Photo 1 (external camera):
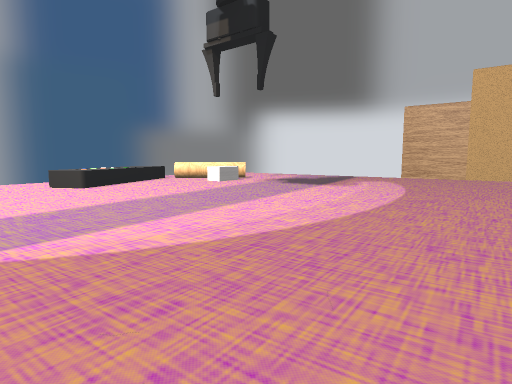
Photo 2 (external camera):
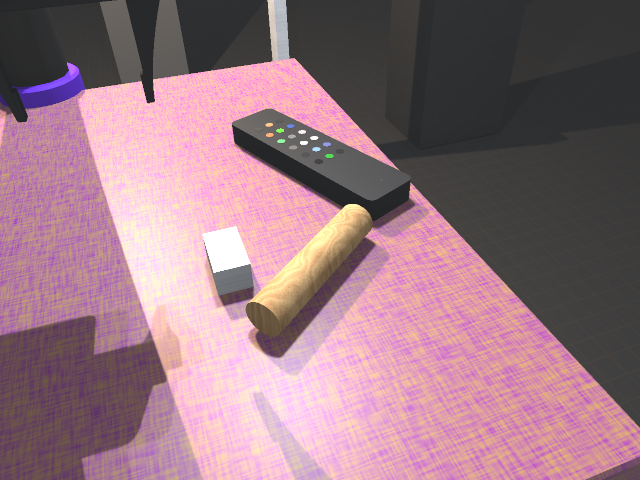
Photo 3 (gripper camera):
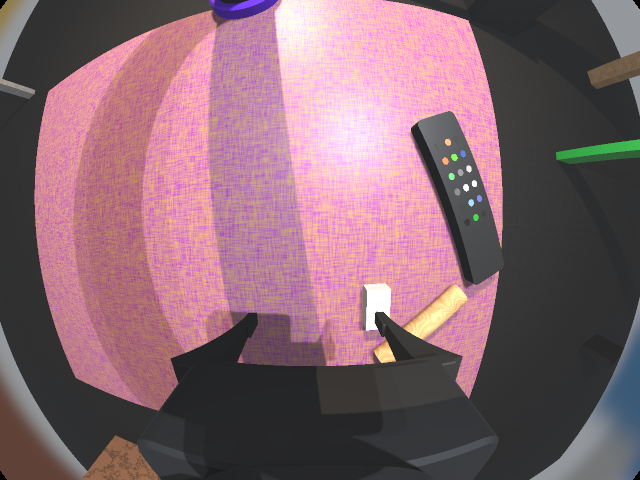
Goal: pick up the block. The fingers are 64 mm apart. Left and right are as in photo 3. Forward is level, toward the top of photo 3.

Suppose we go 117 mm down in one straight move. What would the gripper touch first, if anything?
The table
